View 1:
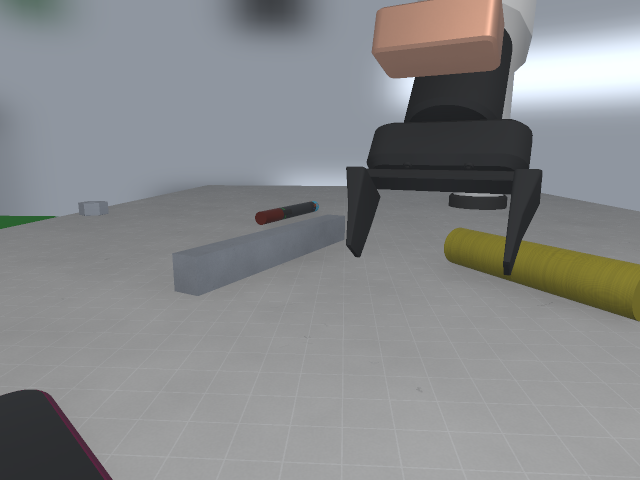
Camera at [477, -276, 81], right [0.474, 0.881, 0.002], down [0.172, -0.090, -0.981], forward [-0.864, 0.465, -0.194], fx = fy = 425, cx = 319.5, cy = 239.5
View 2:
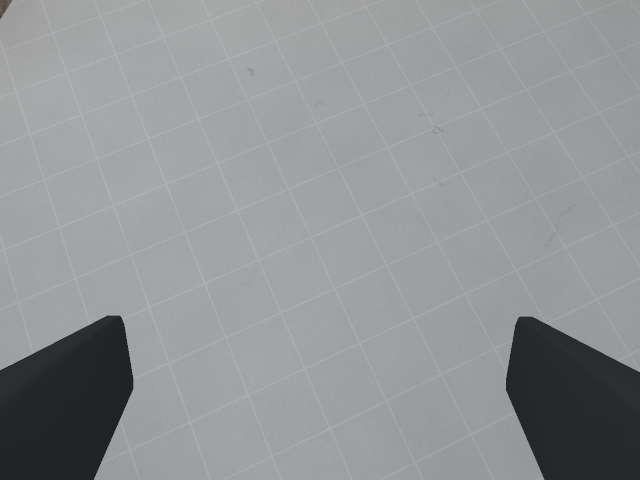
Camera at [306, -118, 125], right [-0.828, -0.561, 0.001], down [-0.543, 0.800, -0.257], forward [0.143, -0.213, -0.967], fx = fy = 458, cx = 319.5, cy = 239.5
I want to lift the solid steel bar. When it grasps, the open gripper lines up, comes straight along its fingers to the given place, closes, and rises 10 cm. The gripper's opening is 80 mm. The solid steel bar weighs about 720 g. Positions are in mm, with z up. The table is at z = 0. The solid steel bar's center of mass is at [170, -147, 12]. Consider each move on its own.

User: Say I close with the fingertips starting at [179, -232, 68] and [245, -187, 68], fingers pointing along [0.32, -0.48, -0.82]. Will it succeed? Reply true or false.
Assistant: false

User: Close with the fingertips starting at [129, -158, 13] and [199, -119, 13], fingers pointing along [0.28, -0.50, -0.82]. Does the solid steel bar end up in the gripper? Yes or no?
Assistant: Yes

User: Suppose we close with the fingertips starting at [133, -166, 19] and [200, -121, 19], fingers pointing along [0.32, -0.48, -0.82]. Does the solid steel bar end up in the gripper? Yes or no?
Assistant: Yes
